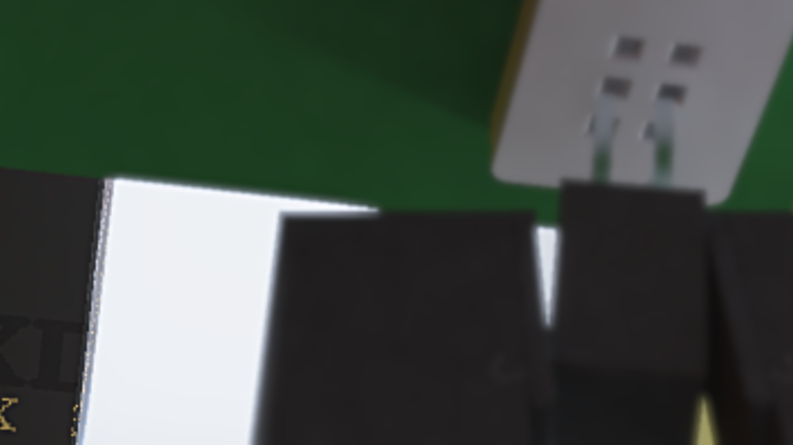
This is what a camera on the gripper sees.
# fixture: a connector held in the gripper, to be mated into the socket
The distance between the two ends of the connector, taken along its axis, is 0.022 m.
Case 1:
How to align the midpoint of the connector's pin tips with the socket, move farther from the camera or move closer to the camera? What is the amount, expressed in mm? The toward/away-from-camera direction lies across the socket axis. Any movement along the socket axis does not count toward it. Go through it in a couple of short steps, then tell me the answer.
Tip at (631, 144), socket at (642, 92)
Gap along the axis ≈ 3.3 mm
Pushed straight in, it lands at (627, 104)
Its miss has a component of 10.6 px farther from the camera
Scale that way ≈ 11.21 px/mm
Offset = 10.6 / 11.21 = 0.9 mm
=> 0.9 mm closer
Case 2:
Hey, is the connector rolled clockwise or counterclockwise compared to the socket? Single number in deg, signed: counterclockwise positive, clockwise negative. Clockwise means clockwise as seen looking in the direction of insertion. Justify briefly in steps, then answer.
Across its tip, its midline runs from (593, 141) to (669, 147)
Matched to the socket, that would run from (594, 136) to (668, 152)
So it's rolled about 10° counterclockwise
=> 10
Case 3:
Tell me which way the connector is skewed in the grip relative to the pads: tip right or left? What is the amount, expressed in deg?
7 deg right
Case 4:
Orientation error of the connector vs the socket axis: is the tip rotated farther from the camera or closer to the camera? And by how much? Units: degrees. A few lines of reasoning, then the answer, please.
If it were straight, the connector would be seen about 48° from end-on
It's seen about 45° from end-on
Its tail end leans 48 - 45 = 3° closer to the camera, so its tip points farther from the camera
=> 3 deg farther
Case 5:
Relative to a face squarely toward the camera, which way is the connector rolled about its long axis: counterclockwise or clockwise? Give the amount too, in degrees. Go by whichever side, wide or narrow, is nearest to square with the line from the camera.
2 deg clockwise
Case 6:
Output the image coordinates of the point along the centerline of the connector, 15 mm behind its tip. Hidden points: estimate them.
(623, 342)
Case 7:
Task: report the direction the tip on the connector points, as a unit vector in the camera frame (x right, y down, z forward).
[0.13, -0.60, 0.79]
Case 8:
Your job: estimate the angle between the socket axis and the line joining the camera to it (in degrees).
47
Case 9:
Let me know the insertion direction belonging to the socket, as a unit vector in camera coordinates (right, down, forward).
[0.01, -0.63, 0.77]
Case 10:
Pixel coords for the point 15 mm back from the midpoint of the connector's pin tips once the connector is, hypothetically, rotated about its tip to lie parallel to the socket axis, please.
(654, 350)
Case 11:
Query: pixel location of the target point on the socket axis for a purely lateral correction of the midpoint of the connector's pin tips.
(646, 132)
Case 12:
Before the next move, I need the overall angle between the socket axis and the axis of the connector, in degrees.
7
